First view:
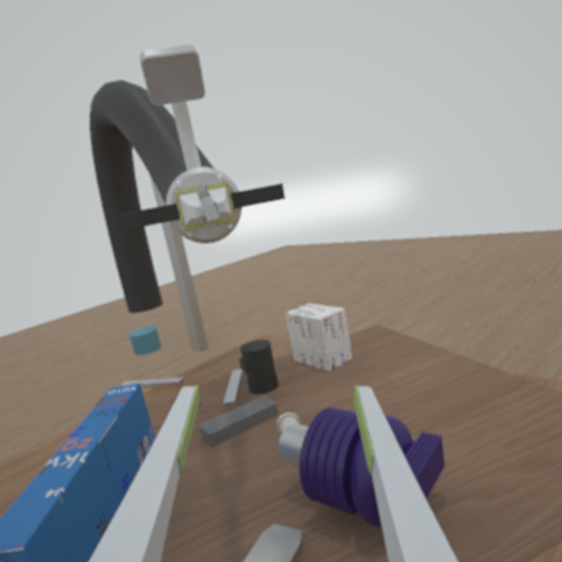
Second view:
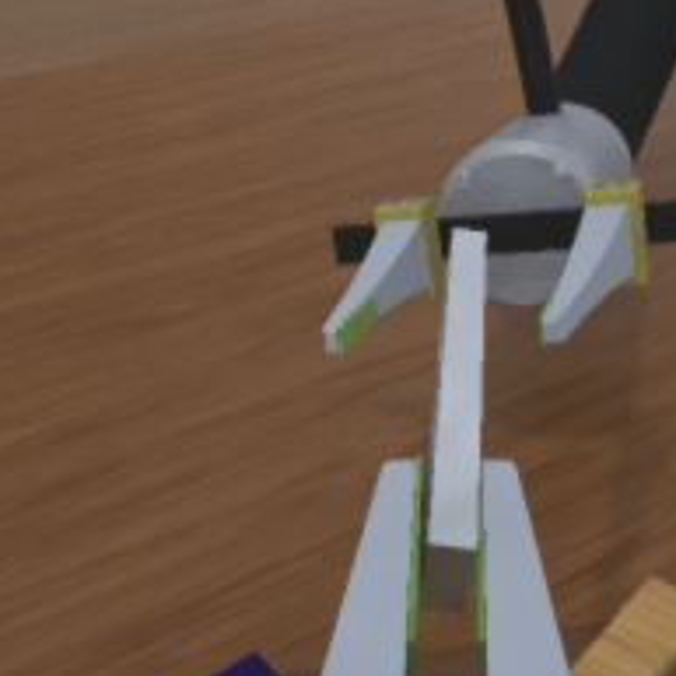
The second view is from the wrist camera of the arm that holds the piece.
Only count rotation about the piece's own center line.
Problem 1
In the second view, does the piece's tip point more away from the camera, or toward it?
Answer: Away
